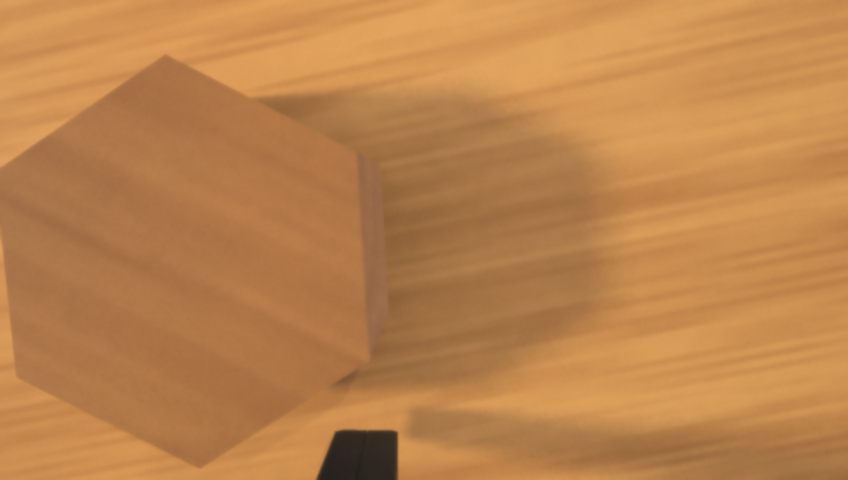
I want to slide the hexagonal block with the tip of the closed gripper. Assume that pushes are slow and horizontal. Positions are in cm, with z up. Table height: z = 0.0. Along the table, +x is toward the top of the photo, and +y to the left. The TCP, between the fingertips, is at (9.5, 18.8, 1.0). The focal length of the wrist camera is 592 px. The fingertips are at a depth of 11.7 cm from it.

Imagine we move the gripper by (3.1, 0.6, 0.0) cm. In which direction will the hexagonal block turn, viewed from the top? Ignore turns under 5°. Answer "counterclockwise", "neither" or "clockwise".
counterclockwise

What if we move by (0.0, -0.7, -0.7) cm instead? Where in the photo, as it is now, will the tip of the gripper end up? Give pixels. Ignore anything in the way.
(405, 429)
